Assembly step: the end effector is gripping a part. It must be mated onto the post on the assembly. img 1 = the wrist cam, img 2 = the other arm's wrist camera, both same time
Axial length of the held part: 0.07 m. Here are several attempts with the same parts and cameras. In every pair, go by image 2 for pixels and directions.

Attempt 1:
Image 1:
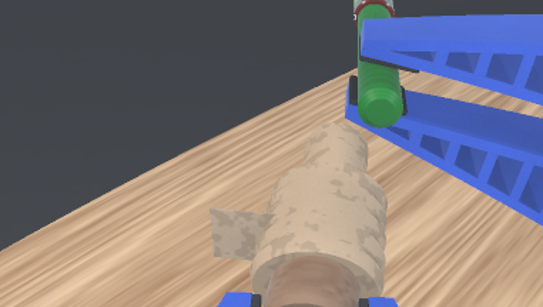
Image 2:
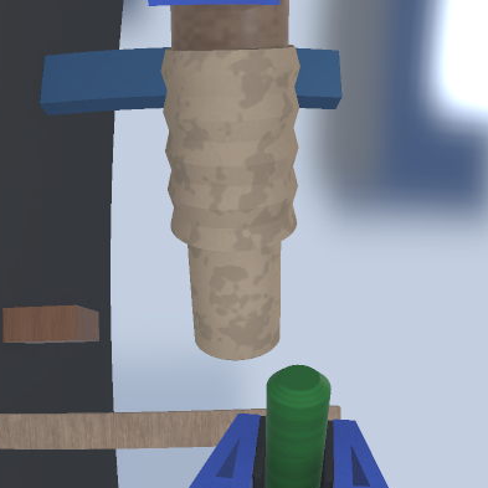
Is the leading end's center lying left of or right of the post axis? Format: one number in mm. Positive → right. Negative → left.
-10.7
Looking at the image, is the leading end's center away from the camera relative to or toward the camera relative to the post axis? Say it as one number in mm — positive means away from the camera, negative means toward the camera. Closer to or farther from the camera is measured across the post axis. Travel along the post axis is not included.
+8.7
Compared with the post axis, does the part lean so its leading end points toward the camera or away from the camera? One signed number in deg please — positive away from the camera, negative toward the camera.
-3
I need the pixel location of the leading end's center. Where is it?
[237, 337]
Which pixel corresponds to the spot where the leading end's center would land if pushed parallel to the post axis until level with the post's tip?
[237, 345]
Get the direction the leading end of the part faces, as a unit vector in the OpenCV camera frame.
[-0.01, 0.84, 0.55]

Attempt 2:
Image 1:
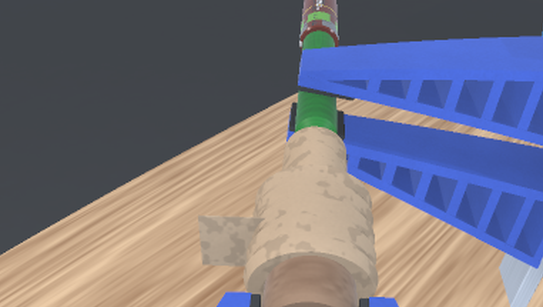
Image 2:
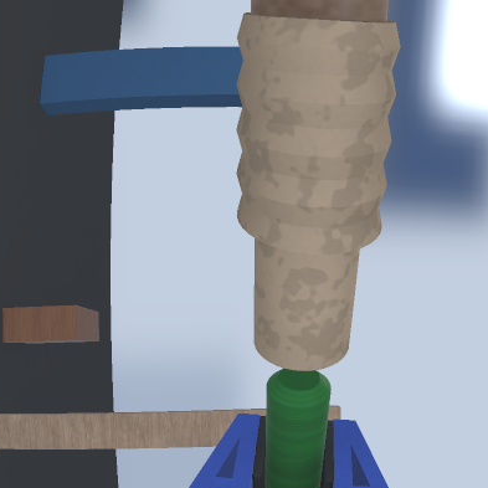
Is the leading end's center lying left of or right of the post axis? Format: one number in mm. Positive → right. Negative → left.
0.0
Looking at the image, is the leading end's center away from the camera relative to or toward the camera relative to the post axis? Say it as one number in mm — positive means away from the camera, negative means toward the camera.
0.0
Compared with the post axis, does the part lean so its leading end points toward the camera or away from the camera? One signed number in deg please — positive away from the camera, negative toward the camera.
0
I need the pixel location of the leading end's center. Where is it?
[301, 342]
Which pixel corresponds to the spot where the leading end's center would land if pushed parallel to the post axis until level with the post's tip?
[299, 377]
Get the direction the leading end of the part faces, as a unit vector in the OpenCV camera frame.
[-0.03, 0.81, 0.59]
